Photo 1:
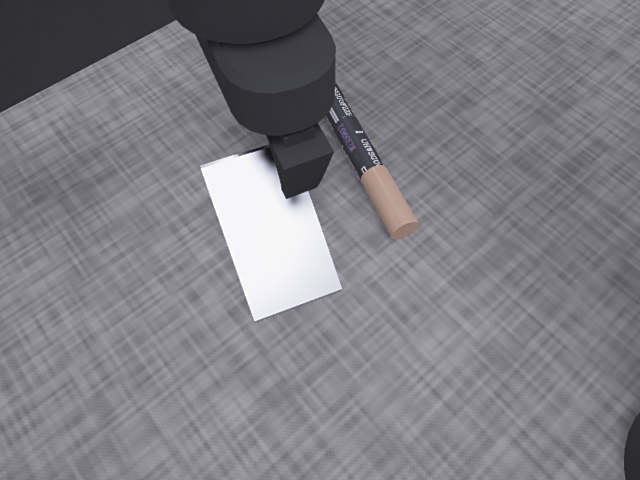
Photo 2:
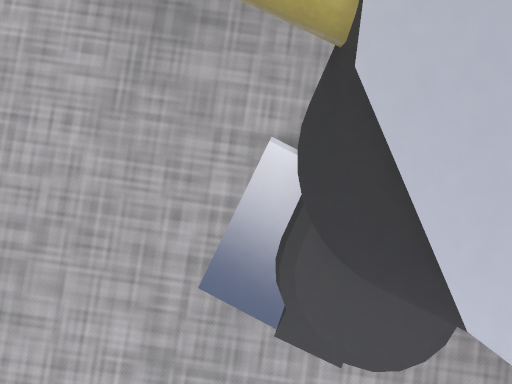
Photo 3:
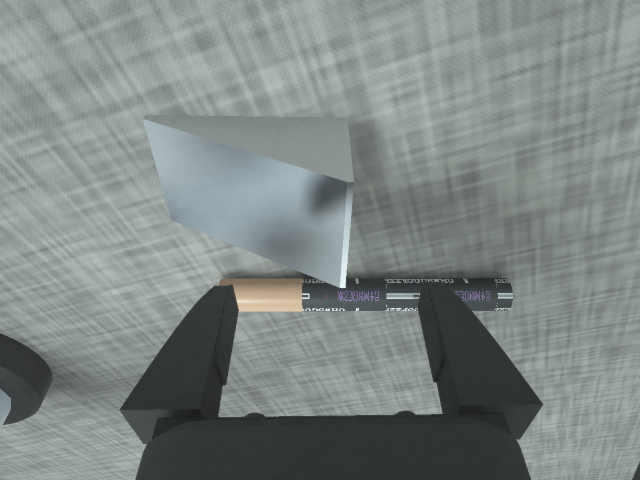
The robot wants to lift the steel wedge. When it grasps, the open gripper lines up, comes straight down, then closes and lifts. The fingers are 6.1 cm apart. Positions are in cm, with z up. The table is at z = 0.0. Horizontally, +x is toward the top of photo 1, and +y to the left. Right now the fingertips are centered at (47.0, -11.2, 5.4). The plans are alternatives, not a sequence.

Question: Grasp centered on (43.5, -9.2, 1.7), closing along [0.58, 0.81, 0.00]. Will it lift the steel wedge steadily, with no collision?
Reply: No

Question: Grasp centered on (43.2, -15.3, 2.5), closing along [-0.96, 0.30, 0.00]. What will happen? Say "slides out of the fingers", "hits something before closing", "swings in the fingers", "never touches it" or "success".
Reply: never touches it
